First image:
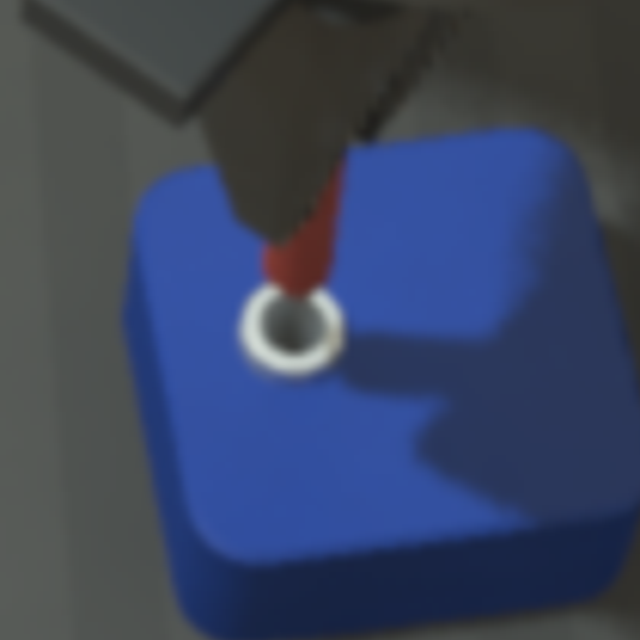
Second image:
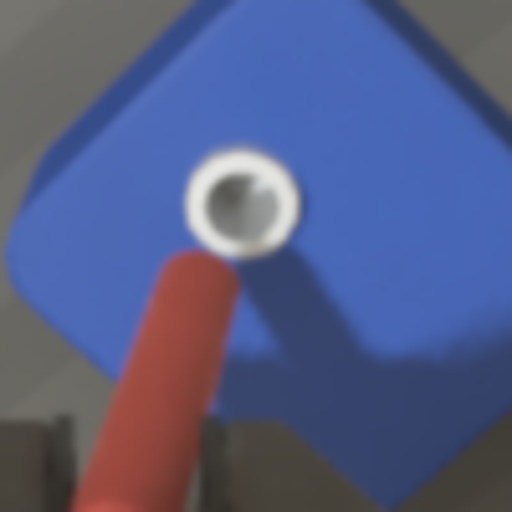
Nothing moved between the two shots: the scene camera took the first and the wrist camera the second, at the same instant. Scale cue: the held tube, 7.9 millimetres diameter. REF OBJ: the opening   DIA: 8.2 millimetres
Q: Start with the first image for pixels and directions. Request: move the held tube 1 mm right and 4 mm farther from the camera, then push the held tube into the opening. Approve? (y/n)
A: No. Tilt the held tube's tail end 4° farther from the camera, pivoting on its tip. Then make that move, and slide it straight in.
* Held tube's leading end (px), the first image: (297, 265)
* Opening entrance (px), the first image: (293, 324)
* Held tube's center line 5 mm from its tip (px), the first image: (299, 247)
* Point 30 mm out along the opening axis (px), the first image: (316, 204)
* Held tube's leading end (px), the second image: (198, 288)
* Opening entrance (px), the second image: (241, 207)
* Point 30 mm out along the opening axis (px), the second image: (235, 312)
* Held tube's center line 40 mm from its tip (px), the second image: (139, 475)
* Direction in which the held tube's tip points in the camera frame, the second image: [0.14, -0.45, 0.88]
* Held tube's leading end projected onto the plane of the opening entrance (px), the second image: (207, 214)
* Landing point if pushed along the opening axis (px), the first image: (281, 351)
